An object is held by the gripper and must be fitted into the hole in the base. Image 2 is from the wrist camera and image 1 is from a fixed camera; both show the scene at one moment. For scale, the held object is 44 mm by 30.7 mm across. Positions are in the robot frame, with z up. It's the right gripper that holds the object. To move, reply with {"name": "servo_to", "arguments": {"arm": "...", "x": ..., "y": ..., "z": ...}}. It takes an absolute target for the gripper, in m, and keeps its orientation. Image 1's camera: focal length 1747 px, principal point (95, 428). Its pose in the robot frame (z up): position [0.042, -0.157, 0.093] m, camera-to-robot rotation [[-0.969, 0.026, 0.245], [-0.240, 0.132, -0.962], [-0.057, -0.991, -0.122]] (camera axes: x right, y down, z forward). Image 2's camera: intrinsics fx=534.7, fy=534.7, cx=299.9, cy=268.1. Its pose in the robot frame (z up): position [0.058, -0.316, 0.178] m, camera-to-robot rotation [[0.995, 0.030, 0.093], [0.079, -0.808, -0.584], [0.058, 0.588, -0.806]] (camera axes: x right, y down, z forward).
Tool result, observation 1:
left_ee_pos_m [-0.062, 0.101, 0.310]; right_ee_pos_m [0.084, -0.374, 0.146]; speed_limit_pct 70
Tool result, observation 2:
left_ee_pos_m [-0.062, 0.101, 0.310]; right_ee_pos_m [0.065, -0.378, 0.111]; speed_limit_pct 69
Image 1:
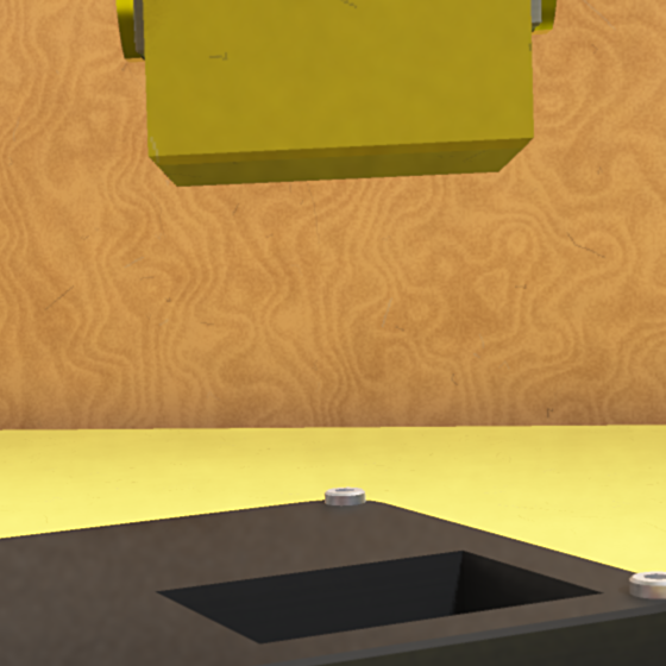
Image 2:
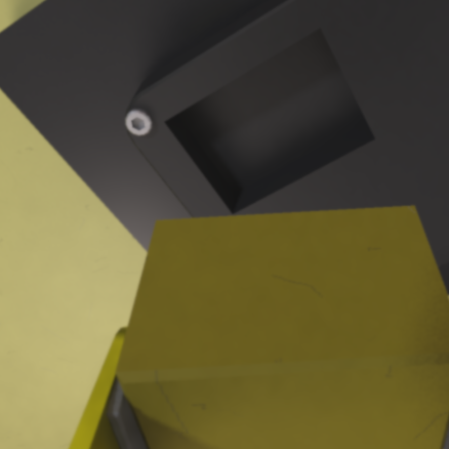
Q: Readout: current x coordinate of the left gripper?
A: -0.062 m

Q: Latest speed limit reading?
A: 69%

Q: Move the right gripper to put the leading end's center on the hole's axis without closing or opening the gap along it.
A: {"name": "servo_to", "arguments": {"arm": "right", "x": 0.062, "y": -0.370, "z": 0.111}}

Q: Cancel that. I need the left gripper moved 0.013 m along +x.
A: {"name": "servo_to", "arguments": {"arm": "left", "x": -0.049, "y": 0.101, "z": 0.310}}
